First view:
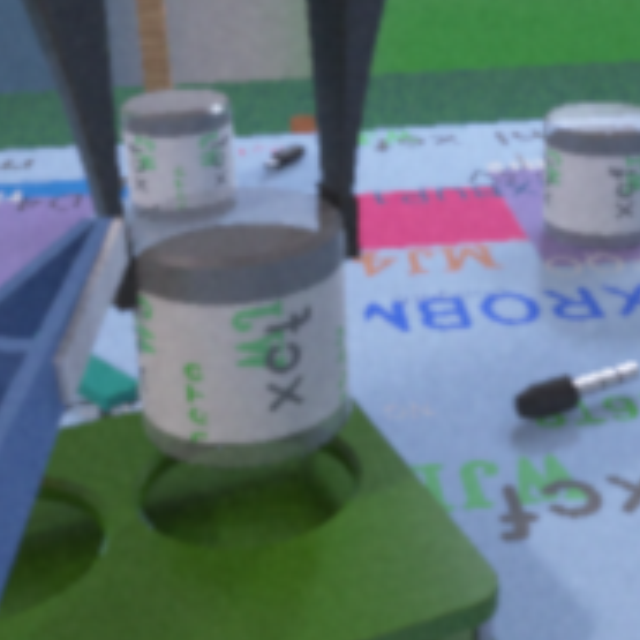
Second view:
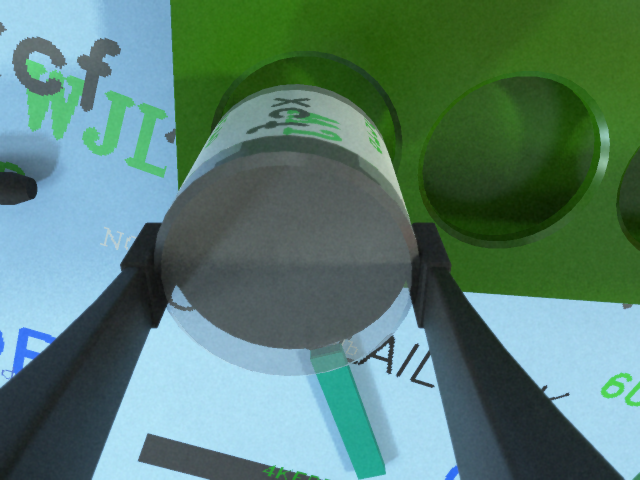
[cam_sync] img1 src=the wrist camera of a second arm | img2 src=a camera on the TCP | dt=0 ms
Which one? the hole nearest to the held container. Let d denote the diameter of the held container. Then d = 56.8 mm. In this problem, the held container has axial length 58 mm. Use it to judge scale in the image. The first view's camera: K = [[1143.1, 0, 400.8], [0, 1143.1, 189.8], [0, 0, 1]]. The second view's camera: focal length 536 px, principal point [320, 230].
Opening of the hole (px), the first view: [248, 477]
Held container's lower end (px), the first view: [249, 416]
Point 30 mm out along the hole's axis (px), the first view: [240, 382]
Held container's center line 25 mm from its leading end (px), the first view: [243, 335]
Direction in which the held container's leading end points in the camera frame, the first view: [0.02, 0.95, 0.33]
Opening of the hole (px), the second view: [306, 150]
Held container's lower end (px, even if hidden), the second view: [297, 175]
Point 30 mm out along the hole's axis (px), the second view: [303, 186]
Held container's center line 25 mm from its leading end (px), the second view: [293, 211]
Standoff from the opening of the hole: 18.0 mm
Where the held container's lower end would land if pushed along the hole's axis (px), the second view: [299, 155]
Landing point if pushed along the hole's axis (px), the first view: [253, 472]
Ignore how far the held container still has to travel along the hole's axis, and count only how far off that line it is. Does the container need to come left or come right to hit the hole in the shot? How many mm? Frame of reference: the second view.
Right, 2.1 mm
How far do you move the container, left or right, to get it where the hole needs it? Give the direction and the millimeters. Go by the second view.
2.1 mm right
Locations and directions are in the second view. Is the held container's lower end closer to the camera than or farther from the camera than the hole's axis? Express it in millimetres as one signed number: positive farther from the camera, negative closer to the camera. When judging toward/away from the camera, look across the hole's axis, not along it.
2.0
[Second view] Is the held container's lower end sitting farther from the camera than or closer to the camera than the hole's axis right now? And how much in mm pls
2.0 mm farther
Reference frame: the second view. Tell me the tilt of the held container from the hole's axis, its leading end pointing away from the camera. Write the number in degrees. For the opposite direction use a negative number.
0
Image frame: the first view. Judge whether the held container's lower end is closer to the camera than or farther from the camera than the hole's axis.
Farther
